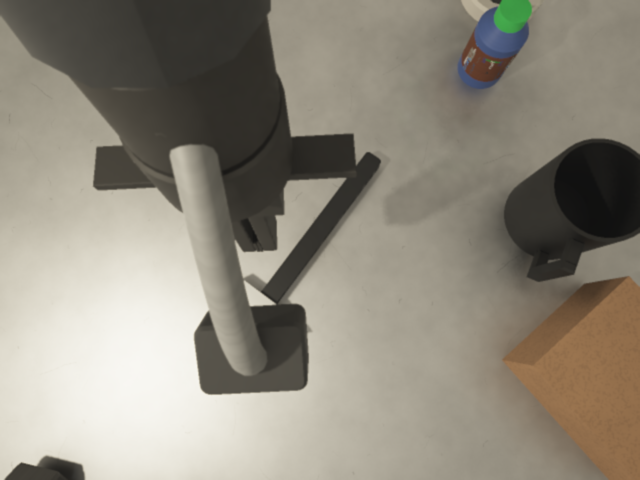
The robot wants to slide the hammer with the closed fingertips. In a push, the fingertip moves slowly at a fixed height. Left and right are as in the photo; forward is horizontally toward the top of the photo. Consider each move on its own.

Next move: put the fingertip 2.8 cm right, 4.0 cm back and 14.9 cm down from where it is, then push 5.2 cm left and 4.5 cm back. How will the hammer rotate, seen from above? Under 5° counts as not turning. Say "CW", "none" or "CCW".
CW

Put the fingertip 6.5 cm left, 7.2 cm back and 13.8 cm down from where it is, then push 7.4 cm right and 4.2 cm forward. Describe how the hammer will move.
It slides, and turns counterclockwise by about 15° (seen from above).

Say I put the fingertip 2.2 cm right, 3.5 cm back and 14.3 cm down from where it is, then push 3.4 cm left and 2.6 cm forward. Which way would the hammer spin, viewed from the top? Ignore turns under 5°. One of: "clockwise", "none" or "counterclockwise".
counterclockwise

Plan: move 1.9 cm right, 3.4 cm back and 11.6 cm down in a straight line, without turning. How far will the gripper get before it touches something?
All the way

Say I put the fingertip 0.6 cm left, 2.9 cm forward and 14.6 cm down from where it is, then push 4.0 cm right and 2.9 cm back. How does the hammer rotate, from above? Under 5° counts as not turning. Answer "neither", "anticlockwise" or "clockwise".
clockwise

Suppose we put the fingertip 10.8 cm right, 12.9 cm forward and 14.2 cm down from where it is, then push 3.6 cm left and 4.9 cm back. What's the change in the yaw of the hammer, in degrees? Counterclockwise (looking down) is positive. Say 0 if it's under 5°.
0

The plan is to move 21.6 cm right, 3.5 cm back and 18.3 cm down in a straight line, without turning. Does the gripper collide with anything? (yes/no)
yes

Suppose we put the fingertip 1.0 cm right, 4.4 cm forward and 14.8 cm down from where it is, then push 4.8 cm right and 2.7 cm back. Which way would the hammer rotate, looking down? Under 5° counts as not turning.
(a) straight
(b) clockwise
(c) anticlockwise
b

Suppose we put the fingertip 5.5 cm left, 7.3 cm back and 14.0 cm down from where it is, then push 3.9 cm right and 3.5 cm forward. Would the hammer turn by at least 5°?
No.

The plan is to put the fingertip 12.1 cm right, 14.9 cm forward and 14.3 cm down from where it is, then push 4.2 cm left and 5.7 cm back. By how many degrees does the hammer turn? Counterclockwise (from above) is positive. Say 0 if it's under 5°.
0

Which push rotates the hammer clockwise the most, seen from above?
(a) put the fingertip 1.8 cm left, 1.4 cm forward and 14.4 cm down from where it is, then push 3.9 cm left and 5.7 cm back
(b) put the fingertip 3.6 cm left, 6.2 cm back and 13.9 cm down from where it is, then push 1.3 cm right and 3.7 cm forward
(b)
